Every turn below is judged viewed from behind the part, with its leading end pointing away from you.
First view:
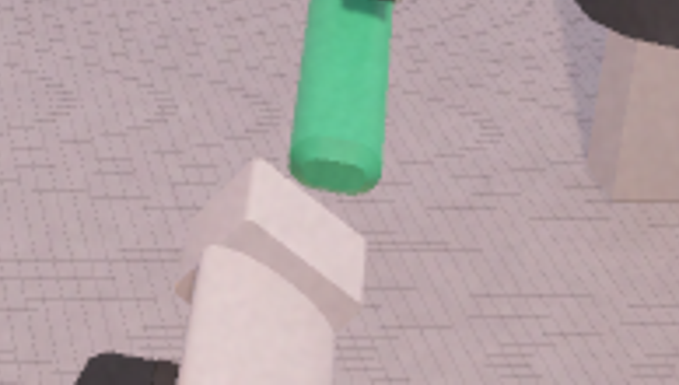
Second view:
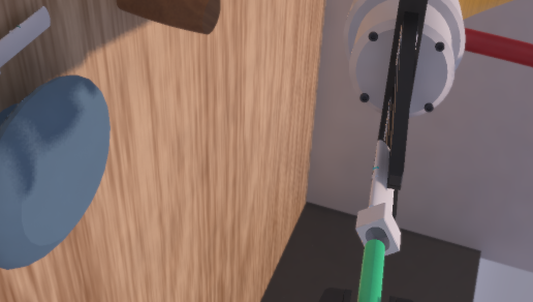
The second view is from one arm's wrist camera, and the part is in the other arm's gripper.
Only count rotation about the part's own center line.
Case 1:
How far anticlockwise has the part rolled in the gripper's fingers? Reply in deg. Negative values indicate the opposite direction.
-31

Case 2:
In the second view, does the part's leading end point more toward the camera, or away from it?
Toward
